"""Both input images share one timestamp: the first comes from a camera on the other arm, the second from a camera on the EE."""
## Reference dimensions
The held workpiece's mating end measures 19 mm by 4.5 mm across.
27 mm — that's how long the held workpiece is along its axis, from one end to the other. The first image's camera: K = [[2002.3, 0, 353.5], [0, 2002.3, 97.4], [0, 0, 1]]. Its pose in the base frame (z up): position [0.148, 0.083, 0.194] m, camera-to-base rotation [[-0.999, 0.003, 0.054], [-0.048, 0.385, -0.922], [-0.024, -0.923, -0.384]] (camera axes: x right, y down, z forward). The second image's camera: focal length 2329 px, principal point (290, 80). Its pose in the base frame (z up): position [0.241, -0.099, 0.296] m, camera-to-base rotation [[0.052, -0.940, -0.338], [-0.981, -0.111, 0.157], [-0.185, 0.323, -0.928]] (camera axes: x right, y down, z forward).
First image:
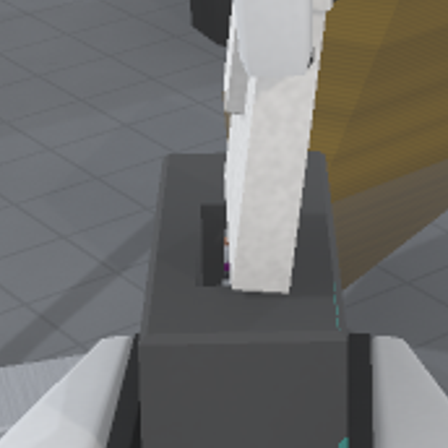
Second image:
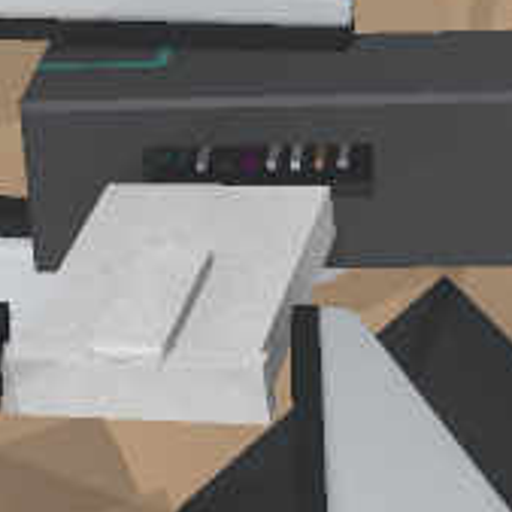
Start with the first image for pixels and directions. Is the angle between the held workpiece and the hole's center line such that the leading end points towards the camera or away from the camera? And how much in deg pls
9.1° away
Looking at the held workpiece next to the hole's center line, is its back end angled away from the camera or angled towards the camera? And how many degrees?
9.1° towards
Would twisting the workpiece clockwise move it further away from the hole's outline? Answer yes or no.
No
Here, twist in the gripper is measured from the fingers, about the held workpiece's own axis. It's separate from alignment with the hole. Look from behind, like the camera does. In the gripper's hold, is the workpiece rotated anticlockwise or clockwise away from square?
It's rotated anticlockwise by 7.3 degrees.
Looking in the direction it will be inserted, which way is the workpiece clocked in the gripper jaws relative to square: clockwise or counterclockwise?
Counterclockwise
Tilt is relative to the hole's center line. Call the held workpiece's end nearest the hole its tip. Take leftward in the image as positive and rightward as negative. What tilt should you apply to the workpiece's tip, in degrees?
-6.9°
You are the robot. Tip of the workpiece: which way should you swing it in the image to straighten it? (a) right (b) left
a
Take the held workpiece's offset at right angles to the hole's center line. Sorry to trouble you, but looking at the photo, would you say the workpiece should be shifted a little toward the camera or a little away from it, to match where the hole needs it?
away
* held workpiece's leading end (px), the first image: (254, 234)
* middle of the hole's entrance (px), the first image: (227, 242)
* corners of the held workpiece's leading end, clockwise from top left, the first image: (224, 178), (275, 182), (288, 296), (231, 292)
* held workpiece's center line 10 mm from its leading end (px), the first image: (267, 125)
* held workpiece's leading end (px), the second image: (222, 206)
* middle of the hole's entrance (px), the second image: (258, 172)
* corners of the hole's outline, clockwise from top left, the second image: (140, 147), (373, 142), (375, 197), (144, 201)
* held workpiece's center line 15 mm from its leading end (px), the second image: (174, 305)
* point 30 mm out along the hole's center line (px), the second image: (220, 335)
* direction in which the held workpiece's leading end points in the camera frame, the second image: [0.22, -0.46, 0.86]
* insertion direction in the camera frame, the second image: [0.08, -0.35, 0.93]
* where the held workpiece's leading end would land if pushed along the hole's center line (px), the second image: (224, 198)
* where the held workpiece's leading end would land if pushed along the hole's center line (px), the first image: (255, 254)
